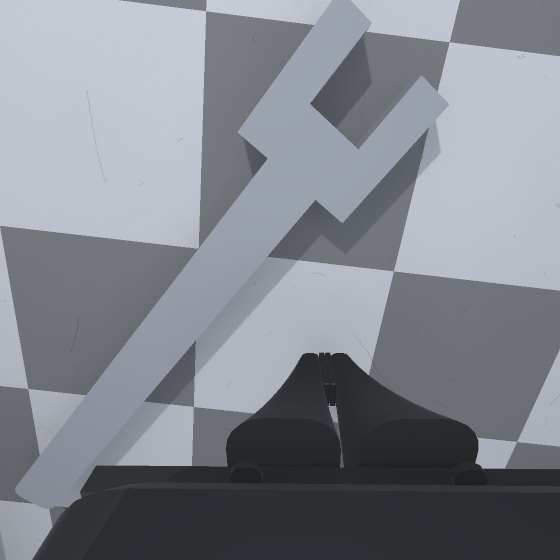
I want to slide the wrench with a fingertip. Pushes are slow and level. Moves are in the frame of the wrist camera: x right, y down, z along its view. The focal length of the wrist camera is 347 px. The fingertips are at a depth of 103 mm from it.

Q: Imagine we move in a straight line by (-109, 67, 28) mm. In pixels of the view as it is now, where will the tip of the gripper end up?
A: (26, 521)

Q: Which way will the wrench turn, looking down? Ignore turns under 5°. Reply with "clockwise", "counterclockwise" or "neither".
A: neither

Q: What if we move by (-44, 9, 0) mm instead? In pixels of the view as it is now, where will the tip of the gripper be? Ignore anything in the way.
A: (175, 391)
